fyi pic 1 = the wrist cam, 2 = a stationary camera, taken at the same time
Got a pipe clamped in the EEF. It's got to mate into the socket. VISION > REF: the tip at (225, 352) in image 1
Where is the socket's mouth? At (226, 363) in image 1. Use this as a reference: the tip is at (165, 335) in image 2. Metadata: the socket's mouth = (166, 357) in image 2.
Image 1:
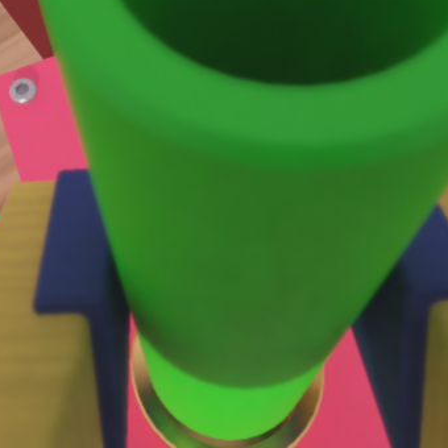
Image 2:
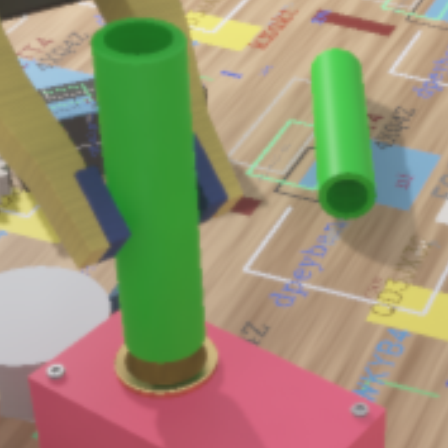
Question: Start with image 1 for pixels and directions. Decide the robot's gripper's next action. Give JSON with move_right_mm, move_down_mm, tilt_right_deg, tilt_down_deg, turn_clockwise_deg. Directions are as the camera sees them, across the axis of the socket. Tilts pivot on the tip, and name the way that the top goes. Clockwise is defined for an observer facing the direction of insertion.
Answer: {"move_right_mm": 0.2, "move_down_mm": 0.0, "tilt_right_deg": 0, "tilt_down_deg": 0, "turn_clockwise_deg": 0}
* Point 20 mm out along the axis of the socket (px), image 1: (230, 335)
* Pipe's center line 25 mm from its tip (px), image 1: (231, 312)
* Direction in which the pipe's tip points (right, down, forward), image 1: [0.11, 0.50, 0.86]
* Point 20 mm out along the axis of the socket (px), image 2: (161, 306)
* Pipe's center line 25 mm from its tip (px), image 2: (159, 269)
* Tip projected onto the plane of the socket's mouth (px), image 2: (167, 357)
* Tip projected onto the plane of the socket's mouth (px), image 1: (224, 363)
